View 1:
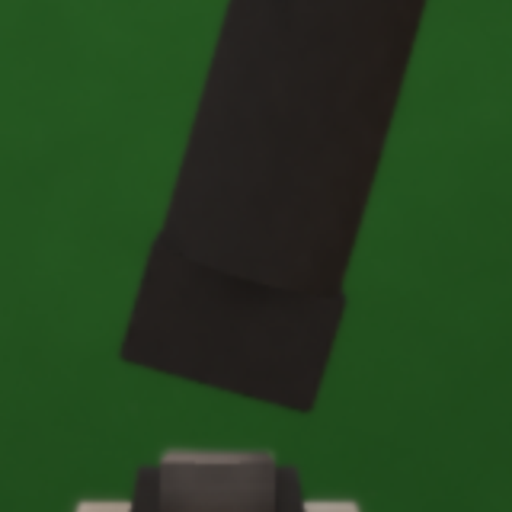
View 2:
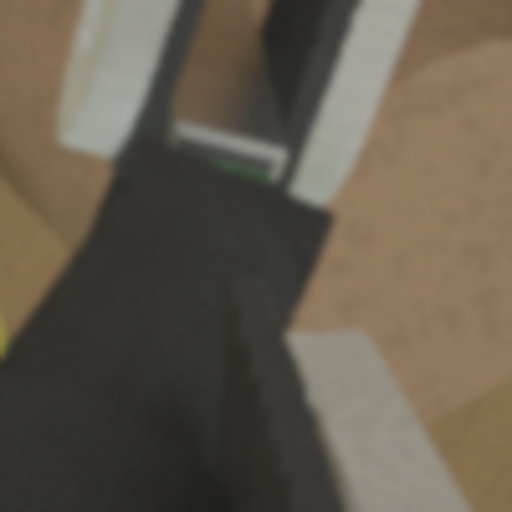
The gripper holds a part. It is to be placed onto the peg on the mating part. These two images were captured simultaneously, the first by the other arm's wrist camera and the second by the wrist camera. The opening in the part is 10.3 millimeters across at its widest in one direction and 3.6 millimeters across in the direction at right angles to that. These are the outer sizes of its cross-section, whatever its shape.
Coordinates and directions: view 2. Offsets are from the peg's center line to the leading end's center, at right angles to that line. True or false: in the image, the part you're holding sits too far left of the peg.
True
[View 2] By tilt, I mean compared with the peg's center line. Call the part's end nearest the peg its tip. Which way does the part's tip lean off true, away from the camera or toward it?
Away
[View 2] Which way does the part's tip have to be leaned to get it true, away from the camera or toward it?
Toward
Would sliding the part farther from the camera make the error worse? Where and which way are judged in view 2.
Yes
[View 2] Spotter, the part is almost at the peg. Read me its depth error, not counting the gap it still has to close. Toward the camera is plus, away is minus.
-3 mm
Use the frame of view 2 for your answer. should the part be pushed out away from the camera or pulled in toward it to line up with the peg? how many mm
pulled in toward the camera, 3 mm
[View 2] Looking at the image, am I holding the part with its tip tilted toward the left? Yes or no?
No
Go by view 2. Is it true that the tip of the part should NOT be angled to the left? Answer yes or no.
no
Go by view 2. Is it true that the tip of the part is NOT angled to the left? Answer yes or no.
yes
